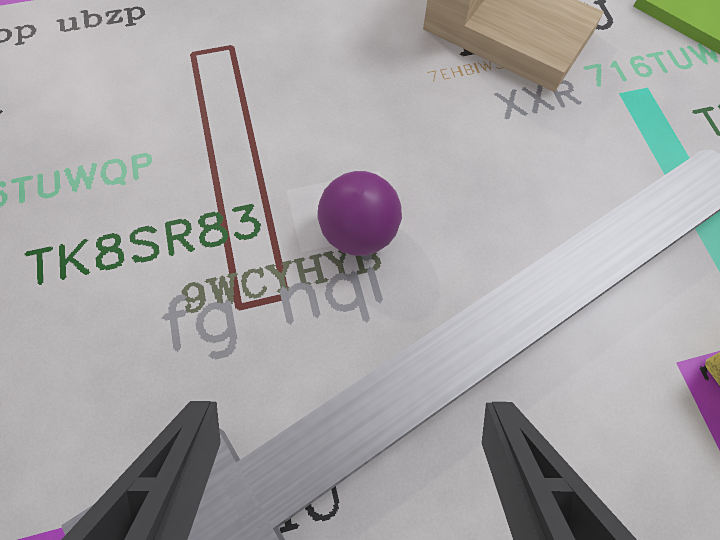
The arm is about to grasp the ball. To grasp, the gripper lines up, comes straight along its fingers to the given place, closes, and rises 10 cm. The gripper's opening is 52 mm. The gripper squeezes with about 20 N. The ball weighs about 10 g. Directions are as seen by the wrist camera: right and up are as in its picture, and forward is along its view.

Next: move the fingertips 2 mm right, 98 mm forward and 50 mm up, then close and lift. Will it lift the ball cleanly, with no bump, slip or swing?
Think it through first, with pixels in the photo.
Open fingertips: [291, 216] and [430, 217]
Their height above the table: 18 mm
Way in: clear.
The fingers overlap it by 12 mm from their tips.
Width at the pads: 30 mm
Once gripped, the pads press on it about 15° from head-on.
Weight: about 10 g
Center of mass: [359, 213]
The pads can hold that.
Answer: Yes.
